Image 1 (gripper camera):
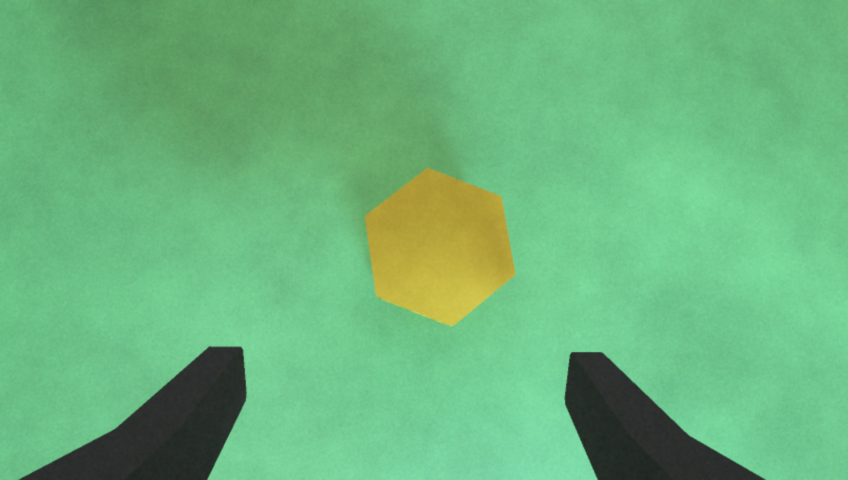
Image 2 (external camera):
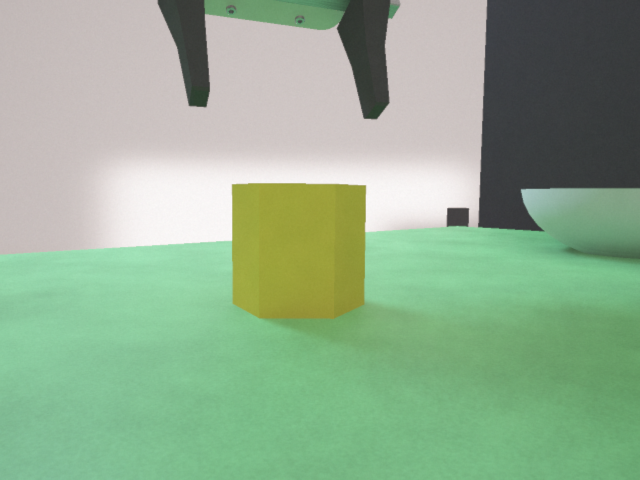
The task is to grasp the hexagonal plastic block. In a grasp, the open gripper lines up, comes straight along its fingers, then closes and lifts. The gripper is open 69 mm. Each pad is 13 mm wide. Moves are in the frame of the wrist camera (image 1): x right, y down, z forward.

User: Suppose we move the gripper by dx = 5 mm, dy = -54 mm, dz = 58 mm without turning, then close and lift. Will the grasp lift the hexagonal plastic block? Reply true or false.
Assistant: false

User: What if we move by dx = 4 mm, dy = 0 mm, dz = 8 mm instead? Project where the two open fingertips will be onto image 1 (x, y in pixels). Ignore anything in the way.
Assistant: (276, 362) and (576, 367)

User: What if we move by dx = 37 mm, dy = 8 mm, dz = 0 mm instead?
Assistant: (420, 411) and (739, 415)

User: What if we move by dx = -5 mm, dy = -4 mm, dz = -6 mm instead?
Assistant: (210, 359) and (551, 364)

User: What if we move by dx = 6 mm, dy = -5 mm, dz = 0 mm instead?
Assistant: (273, 349) and (595, 354)

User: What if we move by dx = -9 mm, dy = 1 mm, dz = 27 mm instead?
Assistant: (246, 351) and (506, 355)

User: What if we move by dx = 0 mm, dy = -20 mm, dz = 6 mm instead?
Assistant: (254, 277) and (560, 282)
